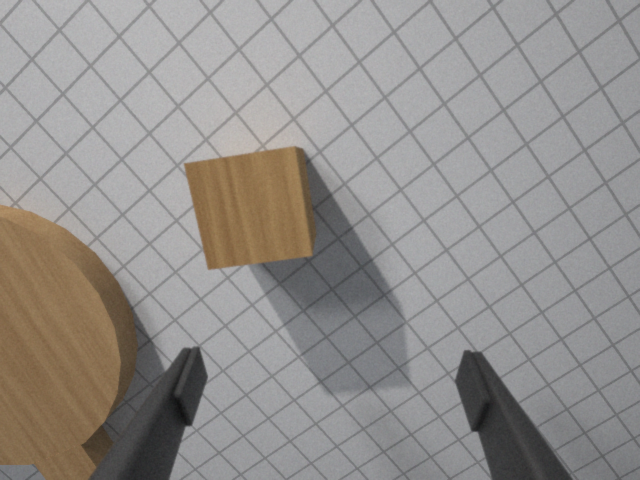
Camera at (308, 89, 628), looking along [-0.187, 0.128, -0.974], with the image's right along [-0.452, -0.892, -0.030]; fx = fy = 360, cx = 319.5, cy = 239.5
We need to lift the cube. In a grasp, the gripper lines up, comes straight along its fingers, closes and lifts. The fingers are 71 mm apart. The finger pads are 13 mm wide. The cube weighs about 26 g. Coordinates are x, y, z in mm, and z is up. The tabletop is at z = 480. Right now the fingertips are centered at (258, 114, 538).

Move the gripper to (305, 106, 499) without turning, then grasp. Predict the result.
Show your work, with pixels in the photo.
Open fingertips: (192, 186) and (391, 186)
Their height above the table: 19 mm
Way in: clear.
The fingers overlap it by 19 mm from their tips.
Width at the pads: 35 mm
Once gripped, the pads press on it head-on.
Weight: about 26 g
Center of mass: (260, 203)
The pads can hold that.
Answer: It's held firmly, and lifts cleanly.
